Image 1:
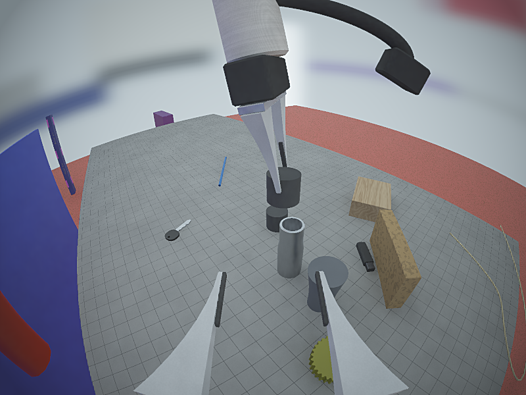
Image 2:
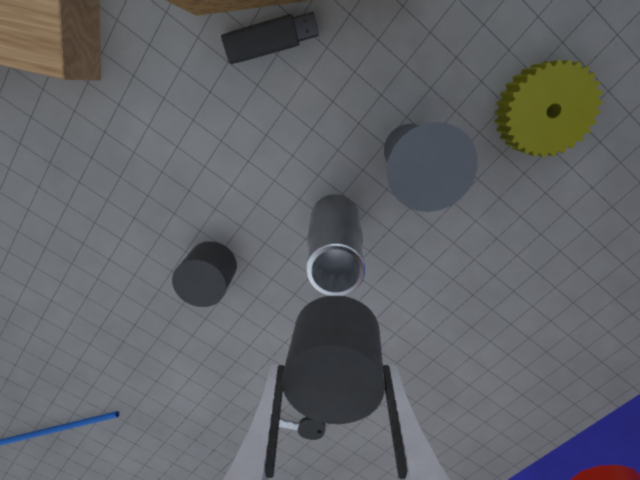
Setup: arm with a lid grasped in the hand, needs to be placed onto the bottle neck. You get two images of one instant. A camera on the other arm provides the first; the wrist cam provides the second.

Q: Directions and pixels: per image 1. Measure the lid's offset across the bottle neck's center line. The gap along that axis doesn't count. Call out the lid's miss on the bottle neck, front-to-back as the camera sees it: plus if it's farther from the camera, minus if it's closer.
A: +1.0 mm
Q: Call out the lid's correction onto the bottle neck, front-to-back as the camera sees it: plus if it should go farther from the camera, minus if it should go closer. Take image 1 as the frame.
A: -1.0 mm
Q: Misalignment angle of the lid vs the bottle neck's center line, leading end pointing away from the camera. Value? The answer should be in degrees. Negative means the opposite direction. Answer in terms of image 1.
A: -3
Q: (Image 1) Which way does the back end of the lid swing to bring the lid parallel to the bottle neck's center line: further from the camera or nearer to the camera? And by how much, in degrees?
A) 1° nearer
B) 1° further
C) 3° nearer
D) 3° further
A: C
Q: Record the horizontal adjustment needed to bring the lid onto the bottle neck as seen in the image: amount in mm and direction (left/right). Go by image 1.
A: 10.4 mm right
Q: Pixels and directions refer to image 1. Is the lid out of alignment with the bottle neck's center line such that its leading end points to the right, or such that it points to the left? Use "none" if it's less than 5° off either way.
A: none
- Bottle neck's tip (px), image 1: [292, 224]
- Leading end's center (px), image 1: [283, 199]
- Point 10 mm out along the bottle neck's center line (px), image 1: [292, 216]
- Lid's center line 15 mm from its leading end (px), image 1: [283, 186]
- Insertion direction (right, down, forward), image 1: [0.03, 0.85, 0.53]
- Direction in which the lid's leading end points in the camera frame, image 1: [0.01, 0.88, 0.48]
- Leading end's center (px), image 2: [336, 331]
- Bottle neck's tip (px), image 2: [335, 271]
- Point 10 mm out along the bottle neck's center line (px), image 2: [335, 282]
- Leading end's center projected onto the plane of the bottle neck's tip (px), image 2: [336, 291]
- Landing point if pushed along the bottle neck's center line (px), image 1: [282, 223]
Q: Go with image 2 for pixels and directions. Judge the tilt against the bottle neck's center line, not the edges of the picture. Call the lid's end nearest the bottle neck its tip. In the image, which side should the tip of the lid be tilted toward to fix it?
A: Left
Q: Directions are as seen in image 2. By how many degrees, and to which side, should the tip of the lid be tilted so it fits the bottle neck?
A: 3° to the left
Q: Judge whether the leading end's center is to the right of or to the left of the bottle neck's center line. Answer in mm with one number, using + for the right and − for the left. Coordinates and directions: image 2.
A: 0.2
